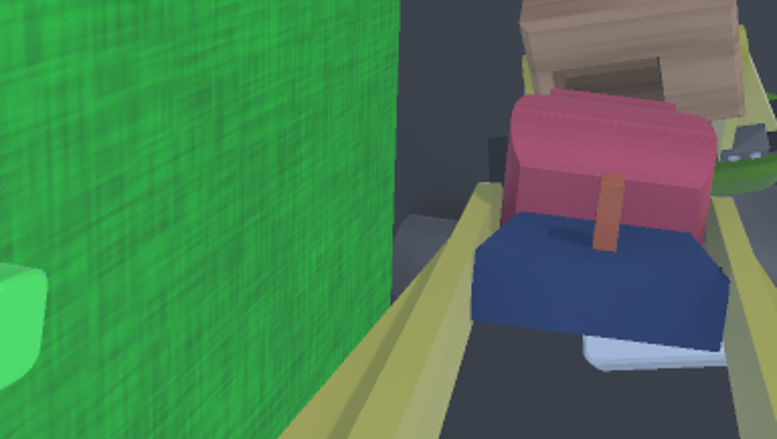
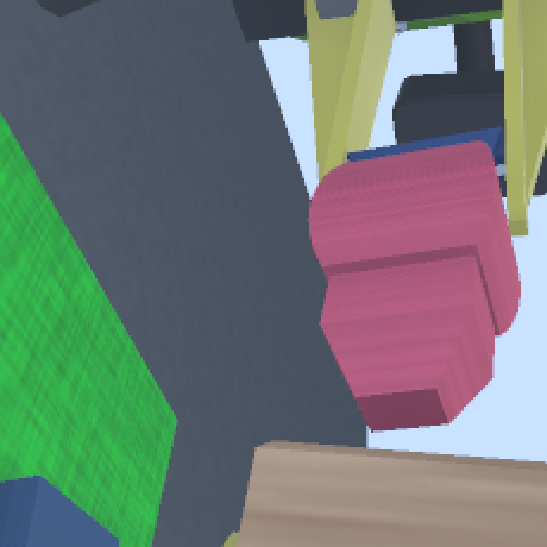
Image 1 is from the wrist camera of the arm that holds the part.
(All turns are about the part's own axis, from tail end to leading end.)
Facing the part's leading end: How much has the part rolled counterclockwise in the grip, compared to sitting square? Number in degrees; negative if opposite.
4
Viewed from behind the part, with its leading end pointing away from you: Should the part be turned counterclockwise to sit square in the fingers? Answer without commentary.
Yes
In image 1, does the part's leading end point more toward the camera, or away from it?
Away
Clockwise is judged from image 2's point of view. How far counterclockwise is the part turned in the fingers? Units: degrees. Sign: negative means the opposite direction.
4
